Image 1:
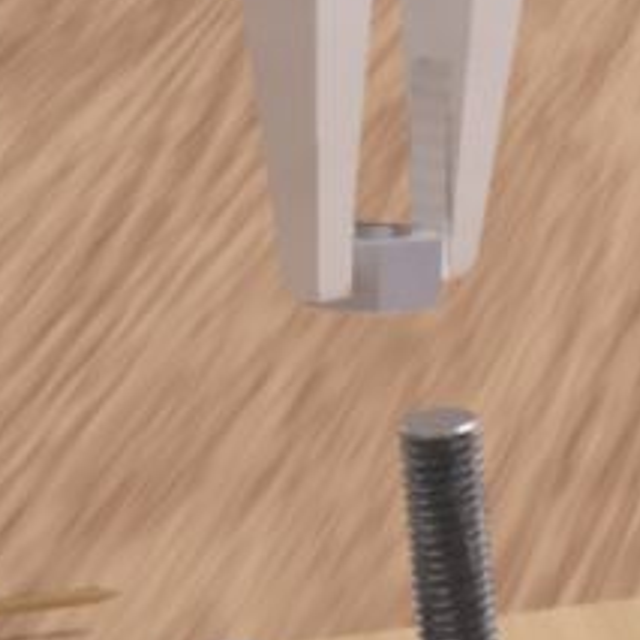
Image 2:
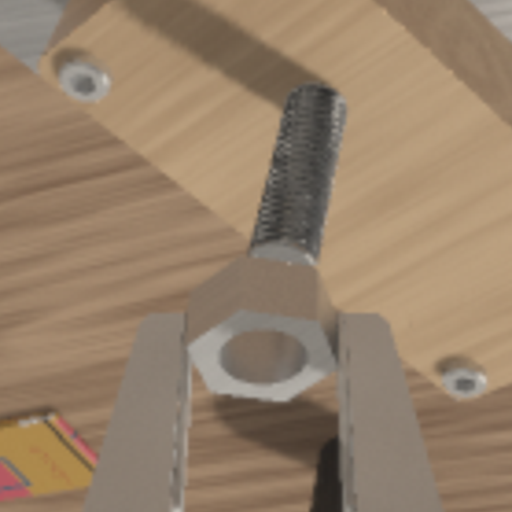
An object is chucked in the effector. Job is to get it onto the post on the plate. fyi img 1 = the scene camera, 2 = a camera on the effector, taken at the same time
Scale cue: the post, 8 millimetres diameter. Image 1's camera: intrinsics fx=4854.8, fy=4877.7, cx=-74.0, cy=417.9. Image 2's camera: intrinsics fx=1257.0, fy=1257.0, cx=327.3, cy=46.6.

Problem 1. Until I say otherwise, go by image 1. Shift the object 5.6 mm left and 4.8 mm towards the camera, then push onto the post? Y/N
No. That move goes the wrong way. Swing the object's rear end 6.4° left and 7.6° towards the camera, pivoting on its leading end. Move the object 5.6 mm right and 4.8 mm towards the camera. Then slide it straight on.
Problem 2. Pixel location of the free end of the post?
(438, 420)
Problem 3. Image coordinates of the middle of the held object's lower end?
(367, 303)
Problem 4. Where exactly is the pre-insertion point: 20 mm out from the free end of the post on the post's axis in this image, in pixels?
(419, 217)
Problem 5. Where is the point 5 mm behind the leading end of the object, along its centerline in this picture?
(368, 251)
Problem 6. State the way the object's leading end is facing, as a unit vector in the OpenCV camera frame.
[0.00, 0.98, 0.19]
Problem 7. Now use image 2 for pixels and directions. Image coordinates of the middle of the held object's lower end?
(263, 300)
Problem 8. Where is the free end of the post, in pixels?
(280, 267)
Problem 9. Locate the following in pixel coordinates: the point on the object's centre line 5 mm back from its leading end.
(263, 342)
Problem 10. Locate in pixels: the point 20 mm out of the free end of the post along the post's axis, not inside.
(245, 425)
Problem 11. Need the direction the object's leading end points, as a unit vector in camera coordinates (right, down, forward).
[-0.03, -0.64, 0.77]
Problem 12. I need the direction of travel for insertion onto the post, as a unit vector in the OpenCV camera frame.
[0.14, -0.62, 0.77]
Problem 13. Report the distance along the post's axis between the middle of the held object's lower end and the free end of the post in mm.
10.7 mm
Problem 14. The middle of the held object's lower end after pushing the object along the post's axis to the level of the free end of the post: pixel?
(282, 221)
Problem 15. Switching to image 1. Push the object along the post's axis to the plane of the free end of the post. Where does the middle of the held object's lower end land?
(377, 409)
